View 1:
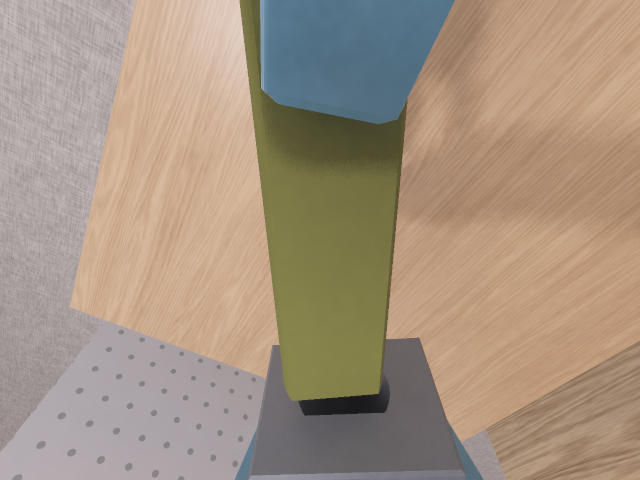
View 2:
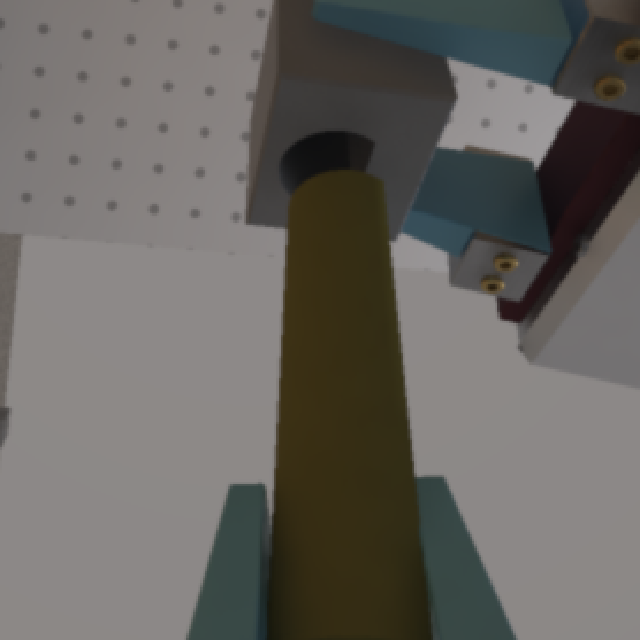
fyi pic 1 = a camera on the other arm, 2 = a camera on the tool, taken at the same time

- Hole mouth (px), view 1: (343, 388)
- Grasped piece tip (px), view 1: (332, 376)
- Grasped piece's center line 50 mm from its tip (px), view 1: (329, 129)
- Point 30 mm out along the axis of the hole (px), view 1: (334, 284)
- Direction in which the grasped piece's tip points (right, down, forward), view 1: [0.03, 0.89, 0.45]
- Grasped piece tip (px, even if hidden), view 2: (344, 207)
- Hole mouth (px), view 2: (333, 171)
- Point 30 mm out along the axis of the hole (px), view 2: (343, 305)
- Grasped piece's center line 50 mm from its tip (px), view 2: (354, 478)
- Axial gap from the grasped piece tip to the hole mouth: 7.2 mm
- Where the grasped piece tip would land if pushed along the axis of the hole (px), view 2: (341, 180)
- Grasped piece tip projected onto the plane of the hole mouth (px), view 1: (334, 397)
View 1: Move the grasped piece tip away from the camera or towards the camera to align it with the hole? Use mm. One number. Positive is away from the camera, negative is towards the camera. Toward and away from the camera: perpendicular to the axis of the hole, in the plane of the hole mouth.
2.0
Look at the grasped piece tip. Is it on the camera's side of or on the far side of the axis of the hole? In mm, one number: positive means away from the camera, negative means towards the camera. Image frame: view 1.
-2.0
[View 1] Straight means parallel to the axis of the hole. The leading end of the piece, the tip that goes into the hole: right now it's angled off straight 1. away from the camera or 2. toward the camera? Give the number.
2
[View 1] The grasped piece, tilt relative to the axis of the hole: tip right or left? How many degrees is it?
Left, 4 deg
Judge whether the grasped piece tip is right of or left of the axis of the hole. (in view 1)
Left
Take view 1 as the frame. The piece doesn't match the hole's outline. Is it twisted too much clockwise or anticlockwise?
anticlockwise
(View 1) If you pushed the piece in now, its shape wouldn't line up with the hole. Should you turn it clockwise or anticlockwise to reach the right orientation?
Turn it clockwise.
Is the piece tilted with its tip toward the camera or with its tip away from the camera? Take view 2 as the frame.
It's tilted 4° with its tip away from the camera.
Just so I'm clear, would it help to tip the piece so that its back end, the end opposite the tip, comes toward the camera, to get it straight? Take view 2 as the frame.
No
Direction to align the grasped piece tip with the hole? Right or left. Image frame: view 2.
Left
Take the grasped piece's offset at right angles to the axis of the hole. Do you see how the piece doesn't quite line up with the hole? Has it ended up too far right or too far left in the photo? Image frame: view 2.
It's ended up too far right.
